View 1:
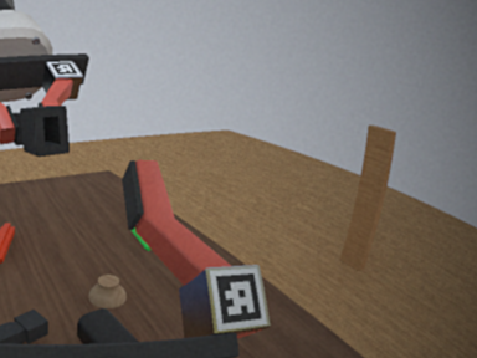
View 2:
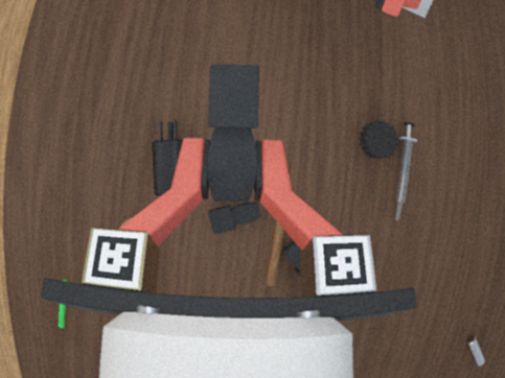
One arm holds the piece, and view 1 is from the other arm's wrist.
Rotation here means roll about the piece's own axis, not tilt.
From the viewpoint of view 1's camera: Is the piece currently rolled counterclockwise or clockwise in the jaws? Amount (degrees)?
0°
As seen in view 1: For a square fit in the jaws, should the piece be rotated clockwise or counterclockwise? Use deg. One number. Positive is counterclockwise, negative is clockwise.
0
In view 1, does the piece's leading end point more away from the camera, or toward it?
Toward
